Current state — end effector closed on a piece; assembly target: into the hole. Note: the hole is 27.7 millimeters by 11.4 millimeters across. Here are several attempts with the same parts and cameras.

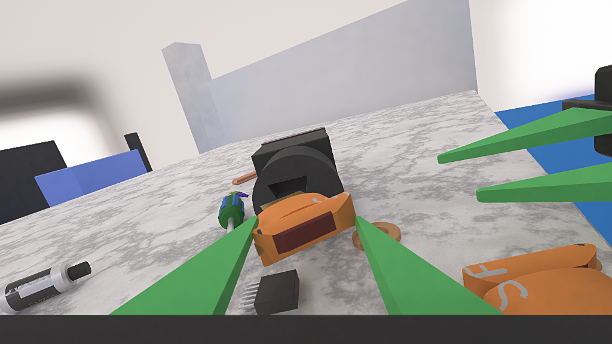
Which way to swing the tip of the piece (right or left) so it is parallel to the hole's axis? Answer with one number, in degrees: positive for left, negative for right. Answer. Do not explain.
-18.9
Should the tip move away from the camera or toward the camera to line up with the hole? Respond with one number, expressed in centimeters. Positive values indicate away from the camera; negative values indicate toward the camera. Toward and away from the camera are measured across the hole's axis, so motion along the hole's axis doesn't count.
-0.39
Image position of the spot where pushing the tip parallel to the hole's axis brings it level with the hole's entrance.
(285,192)
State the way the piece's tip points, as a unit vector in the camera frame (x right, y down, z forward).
[-0.36, -0.13, 0.93]
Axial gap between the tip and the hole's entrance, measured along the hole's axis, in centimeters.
2.40 cm

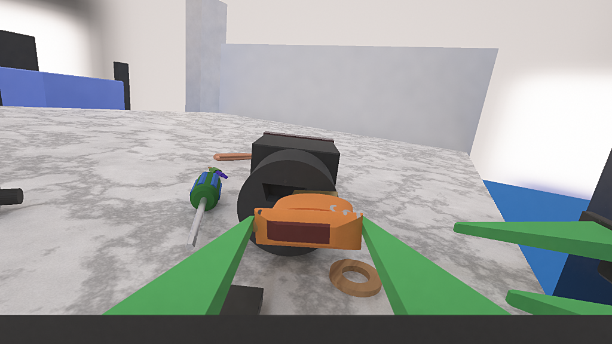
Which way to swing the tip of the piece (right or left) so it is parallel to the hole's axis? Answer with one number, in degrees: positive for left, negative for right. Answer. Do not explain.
7.1
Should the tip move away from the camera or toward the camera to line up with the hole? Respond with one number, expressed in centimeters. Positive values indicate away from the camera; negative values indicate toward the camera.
-0.04
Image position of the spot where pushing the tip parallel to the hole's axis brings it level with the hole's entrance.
(315,197)
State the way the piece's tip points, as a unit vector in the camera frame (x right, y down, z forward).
[0.12, -0.24, 0.96]
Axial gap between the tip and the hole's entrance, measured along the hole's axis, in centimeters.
0.17 cm

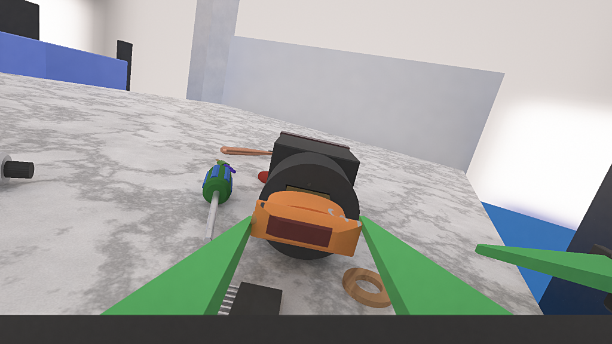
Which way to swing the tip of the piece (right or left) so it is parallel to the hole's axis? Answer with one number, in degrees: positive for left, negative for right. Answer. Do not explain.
0.0
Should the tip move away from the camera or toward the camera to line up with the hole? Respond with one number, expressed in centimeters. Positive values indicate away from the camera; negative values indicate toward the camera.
0.04
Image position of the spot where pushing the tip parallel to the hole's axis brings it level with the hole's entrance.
(306,197)
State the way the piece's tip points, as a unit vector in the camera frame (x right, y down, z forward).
[0.00, -0.25, 0.97]
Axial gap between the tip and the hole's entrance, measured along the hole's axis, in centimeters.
0.11 cm

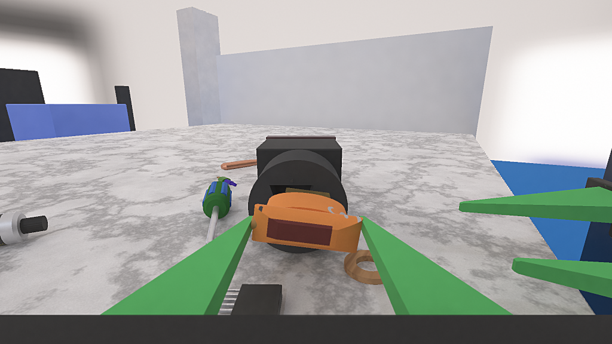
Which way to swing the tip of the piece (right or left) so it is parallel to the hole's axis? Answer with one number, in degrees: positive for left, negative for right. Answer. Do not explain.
0.0
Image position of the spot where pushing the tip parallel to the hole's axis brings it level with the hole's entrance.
(306,193)
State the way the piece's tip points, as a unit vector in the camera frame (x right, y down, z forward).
[0.00, -0.25, 0.97]
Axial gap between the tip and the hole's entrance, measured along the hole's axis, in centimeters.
0.70 cm
